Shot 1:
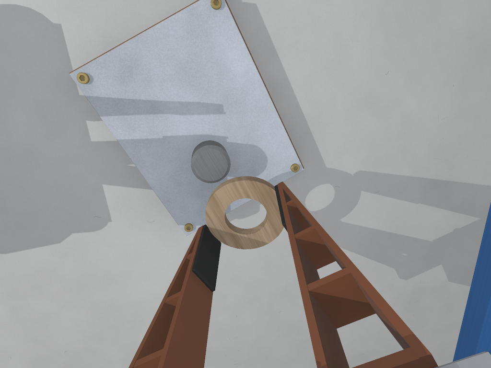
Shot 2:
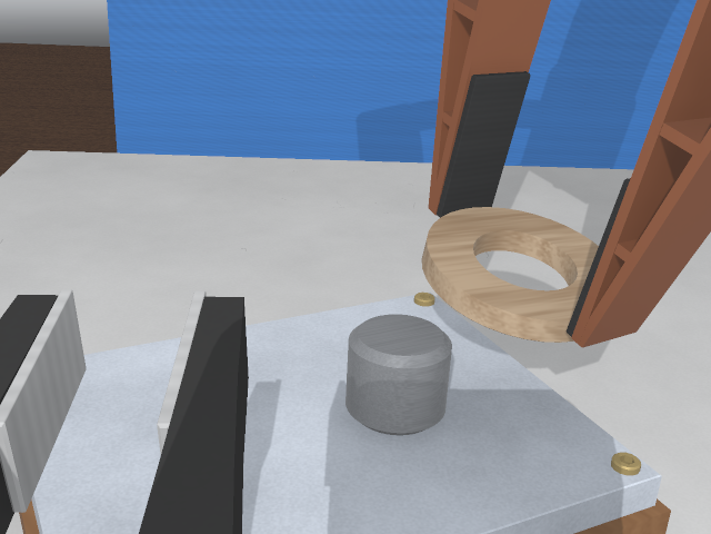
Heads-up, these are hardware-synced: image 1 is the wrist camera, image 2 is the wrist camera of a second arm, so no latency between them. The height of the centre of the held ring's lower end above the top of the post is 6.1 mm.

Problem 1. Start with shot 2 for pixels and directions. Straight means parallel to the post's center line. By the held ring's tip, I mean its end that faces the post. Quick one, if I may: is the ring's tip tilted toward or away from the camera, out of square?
Away

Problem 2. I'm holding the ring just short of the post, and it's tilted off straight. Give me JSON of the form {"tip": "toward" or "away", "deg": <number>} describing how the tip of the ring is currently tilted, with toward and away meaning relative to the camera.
{"tip": "away", "deg": 8}

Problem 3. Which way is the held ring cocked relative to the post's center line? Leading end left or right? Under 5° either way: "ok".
left

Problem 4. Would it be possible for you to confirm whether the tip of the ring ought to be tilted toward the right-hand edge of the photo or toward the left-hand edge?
It ought to be tilted toward the right-hand edge.

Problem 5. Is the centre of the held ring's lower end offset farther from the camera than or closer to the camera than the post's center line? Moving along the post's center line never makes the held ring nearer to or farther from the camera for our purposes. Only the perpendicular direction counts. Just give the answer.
farther

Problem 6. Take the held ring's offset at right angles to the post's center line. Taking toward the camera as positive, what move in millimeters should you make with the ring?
23.9 mm
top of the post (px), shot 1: (211, 165)
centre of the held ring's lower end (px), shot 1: (246, 211)
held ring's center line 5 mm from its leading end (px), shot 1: (246, 216)
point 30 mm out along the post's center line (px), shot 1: (213, 180)
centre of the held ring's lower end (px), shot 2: (518, 279)
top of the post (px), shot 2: (400, 334)
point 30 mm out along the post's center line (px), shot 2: (410, 211)
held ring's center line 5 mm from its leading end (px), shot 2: (523, 263)
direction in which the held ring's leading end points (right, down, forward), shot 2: [-0.17, 0.82, 0.55]
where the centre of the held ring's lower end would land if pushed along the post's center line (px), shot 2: (515, 301)
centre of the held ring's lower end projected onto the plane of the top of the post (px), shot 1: (244, 207)

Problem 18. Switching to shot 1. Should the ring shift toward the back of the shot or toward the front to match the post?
Toward the front

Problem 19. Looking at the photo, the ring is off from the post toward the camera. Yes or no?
No

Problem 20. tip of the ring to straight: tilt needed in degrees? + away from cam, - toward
+5°

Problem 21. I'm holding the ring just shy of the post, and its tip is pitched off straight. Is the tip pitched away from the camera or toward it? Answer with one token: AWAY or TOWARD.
TOWARD
